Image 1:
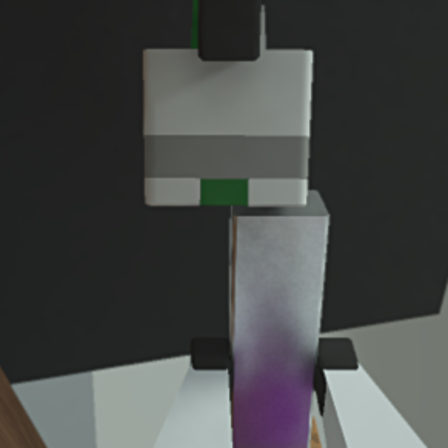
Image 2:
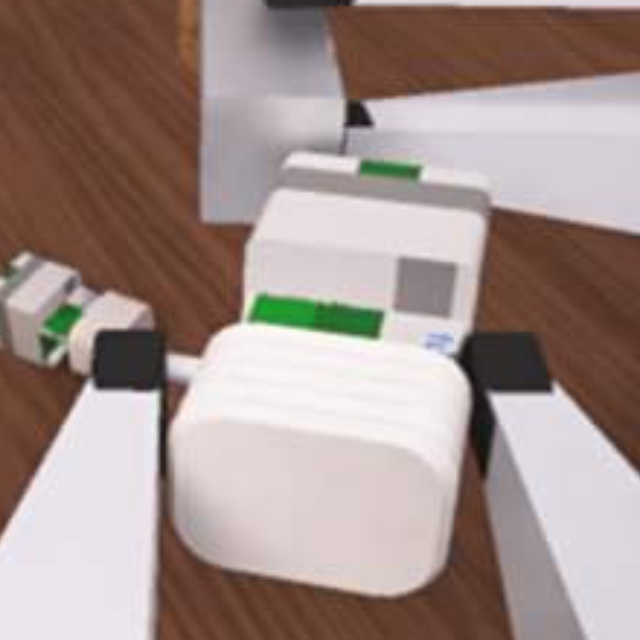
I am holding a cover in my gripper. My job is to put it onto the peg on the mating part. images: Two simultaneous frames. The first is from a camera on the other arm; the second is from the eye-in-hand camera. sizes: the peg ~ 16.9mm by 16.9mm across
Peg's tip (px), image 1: (277, 202)
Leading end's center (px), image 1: (223, 203)
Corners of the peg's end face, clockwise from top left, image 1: (230, 190), (317, 190), (329, 216), (233, 216)
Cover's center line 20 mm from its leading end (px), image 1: (225, 75)
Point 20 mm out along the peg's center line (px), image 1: (283, 88)
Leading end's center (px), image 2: (380, 252)
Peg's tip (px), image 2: (270, 161)
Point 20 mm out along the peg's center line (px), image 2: (278, 244)
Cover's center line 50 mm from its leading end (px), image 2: (304, 506)
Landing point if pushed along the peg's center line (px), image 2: (377, 237)
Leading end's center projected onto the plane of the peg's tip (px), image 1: (223, 225)
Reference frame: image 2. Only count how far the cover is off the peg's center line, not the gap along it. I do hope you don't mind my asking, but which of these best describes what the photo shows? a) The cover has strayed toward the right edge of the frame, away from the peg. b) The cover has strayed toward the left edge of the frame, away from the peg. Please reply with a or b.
a
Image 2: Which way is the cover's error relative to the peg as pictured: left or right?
Right
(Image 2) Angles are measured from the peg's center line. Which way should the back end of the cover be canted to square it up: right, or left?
It should be canted right.
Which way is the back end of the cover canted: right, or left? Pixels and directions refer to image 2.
It's canted left.
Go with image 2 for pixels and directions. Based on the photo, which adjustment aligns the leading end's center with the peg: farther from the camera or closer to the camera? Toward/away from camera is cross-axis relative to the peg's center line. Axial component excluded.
Closer
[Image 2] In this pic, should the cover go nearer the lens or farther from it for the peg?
Nearer
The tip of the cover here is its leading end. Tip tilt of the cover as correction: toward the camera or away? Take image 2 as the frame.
As correction, the tip should be tilted 3.3° toward the camera.
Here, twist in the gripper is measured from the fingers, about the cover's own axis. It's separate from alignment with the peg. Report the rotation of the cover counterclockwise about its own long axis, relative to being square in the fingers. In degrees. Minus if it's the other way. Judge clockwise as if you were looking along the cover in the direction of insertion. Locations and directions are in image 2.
-0.1
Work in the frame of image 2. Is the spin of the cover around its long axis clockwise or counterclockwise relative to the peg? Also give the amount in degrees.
Counterclockwise, 0.2°
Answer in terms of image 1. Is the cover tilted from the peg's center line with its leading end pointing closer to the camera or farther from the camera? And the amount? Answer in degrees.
Closer, 14.3°
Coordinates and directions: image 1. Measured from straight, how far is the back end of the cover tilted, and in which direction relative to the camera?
14.3°, away from the camera
